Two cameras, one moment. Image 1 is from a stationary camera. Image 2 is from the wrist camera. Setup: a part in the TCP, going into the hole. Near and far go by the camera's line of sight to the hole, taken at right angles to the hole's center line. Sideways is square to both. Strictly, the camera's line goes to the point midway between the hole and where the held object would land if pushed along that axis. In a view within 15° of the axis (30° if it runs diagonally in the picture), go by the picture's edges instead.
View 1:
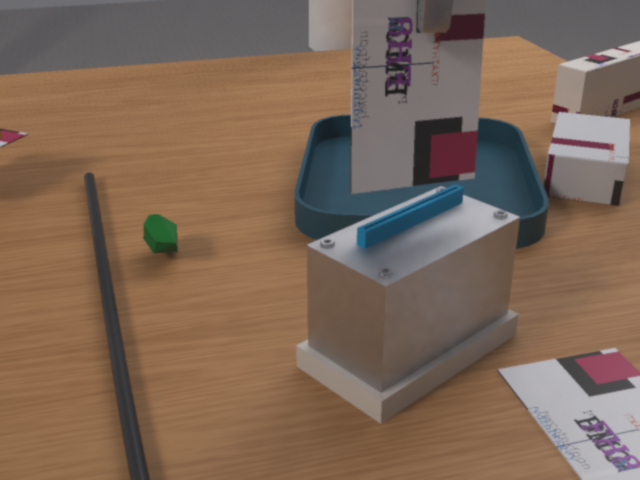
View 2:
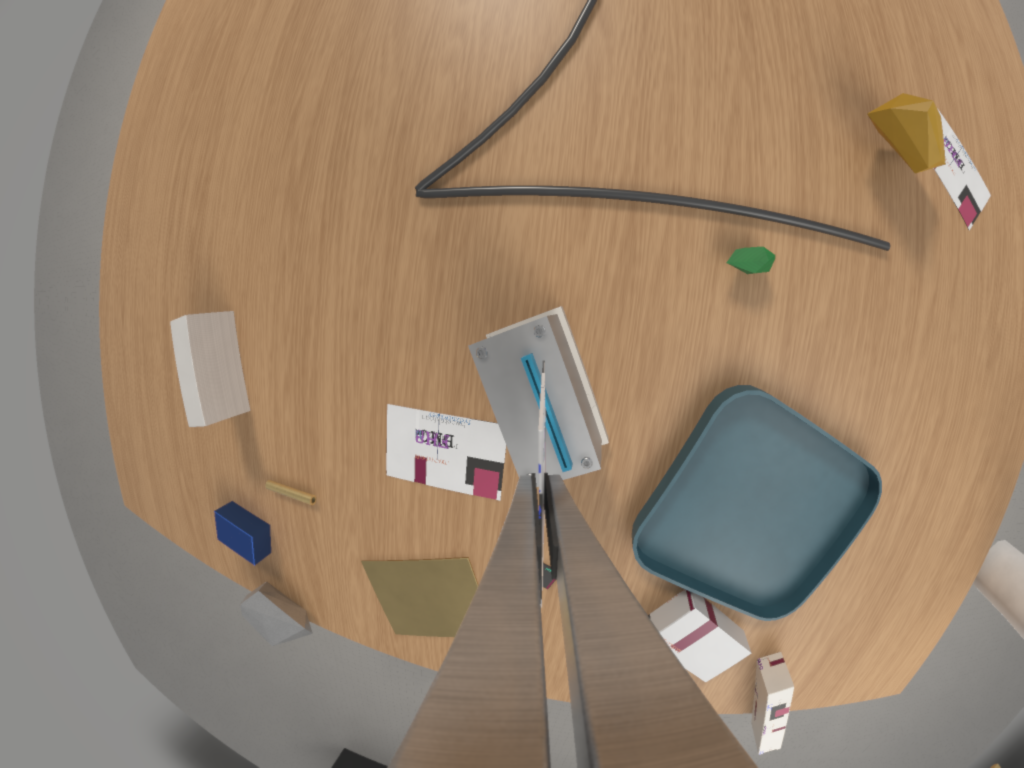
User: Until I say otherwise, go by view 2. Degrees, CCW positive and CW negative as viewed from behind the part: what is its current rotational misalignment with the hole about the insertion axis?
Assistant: -20°
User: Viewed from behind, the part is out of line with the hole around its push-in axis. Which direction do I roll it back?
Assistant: Counterclockwise
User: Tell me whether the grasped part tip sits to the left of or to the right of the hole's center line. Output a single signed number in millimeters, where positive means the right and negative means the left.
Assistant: 0.0
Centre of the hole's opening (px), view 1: (413, 206)
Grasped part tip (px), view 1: (414, 185)
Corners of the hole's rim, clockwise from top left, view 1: (365, 227), (454, 187), (456, 188), (367, 228)
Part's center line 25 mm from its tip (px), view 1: (416, 121)
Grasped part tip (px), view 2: (544, 420)
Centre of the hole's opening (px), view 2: (546, 415)
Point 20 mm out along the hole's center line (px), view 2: (540, 427)
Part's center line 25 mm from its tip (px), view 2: (543, 441)
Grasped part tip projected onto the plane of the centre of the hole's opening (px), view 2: (547, 415)
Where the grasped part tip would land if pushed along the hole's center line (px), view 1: (413, 206)
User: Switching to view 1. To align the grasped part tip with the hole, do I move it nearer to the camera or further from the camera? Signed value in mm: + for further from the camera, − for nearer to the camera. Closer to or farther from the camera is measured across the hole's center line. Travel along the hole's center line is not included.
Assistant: 0.0
